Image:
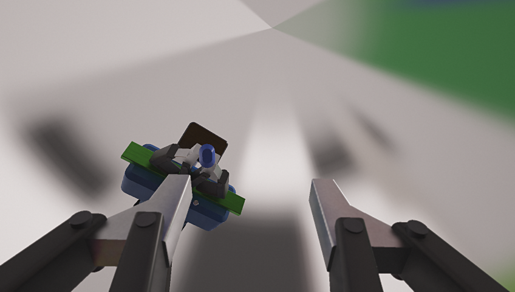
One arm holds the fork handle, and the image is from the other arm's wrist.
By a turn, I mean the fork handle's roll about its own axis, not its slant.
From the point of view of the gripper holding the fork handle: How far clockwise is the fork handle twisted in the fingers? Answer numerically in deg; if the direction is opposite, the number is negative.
30.6
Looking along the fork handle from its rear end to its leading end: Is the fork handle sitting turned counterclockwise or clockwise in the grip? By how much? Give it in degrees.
30.6° clockwise
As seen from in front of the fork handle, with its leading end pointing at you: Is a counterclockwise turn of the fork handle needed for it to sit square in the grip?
no
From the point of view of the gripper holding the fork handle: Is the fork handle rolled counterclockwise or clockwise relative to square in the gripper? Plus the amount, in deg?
30.6° clockwise
